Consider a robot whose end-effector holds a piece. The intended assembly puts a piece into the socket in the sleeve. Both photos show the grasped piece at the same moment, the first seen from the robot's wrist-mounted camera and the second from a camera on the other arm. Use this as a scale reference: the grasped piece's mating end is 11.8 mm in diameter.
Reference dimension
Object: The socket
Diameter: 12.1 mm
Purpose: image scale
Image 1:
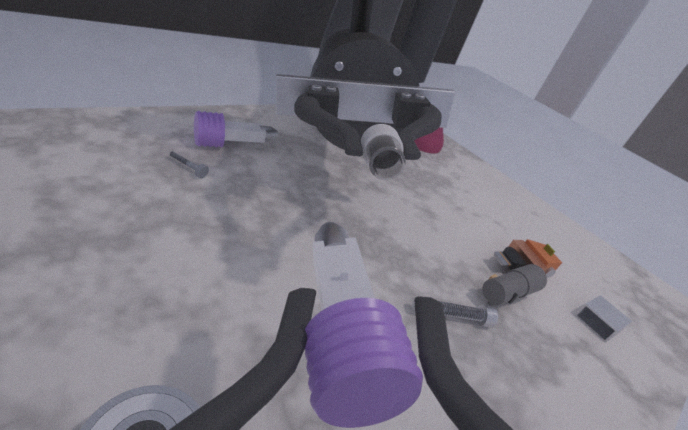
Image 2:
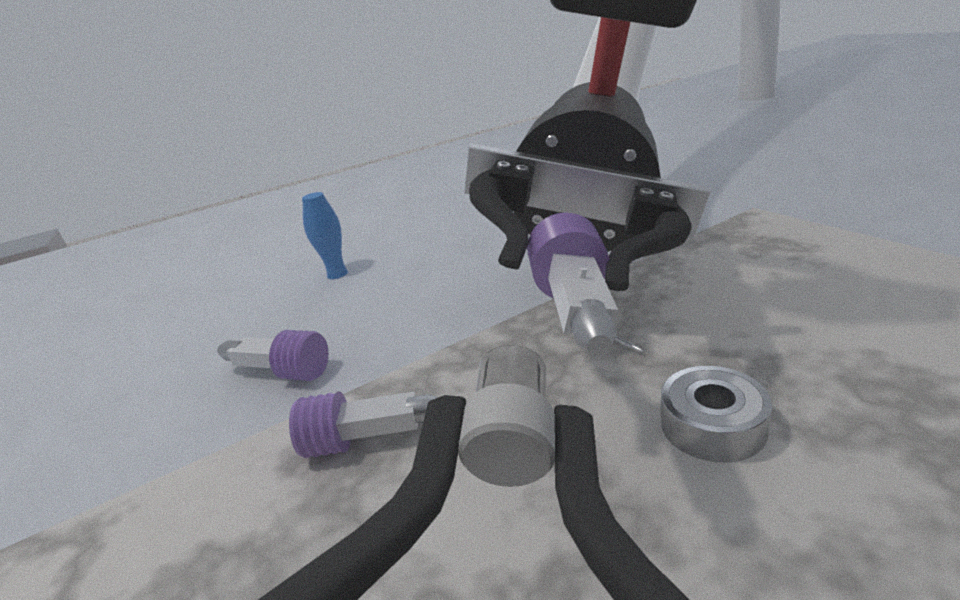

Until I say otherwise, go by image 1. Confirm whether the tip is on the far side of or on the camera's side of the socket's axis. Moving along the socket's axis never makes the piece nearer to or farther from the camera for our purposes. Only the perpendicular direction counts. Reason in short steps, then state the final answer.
Image 1: tip at (329, 229), socket at (387, 164)
Image 2: tip at (599, 345), socket at (512, 369)
Let g be the gap along the axis, d the offset away from image 1's camera, and s the offset to the right in image 1
s ≈ -26.0 mm
In image 1 it looks 14.2 mm out along the axis: 0.44 g + 0.88 d + 0.17 s = 14.2
In image 2 it looks 8.5 mm out along the axis: 0.68 g - 0.71 d + 0.2 s = 8.5
Solving: g = 27.8 mm, d = 7.3 mm
Answer: Far side
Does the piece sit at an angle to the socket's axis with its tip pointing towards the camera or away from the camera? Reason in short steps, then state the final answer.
Tip at (329, 229)
50 mm back along its center line: (358, 351)
If it were straight, that would be at (333, 343)
The difference has a component of 13.5 px away from the camera
At about 2.72 px/mm, that's 13.5 / 2.72 = 5.0 mm
Its tail end leans asin(5.0 / 50) = 6° that way, so its tip points towards the camera
Answer: Towards
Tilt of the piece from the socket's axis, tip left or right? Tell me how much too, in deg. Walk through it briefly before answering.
Tip at (329, 229)
50 mm back along its center line: (358, 351)
If it were straight, that would be at (333, 343)
The difference has a component of 21.1 px right
At about 4.02 px/mm, that's 21.1 / 4.02 = 5.2 mm
Its tail end leans asin(5.2 / 50) = 6° that way, so its tip points left
Answer: 6 deg left
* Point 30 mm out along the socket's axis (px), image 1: (400, 201)
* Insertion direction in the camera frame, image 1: [-0.06, -0.53, 0.85]
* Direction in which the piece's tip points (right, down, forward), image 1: [-0.18, -0.59, 0.79]
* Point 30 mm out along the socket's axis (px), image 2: (518, 292)
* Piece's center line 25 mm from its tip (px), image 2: (581, 297)
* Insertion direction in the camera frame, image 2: [-0.09, 0.58, -0.81]
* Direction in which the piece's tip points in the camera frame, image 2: [0.04, 0.53, -0.85]
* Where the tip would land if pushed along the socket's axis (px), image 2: (608, 423)
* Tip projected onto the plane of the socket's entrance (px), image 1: (327, 191)
